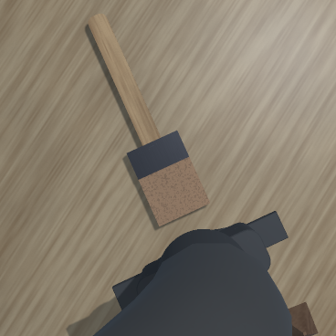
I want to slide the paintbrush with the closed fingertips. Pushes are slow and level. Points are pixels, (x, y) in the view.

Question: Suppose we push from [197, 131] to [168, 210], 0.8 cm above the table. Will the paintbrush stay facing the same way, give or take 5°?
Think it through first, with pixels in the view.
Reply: In the view, it goes mostly down.
The center of mass is at [149, 136].
The push's line passes right of the center of mass.
Pushing down, right of the center of mass, turns it clockwise.
Answer: No.
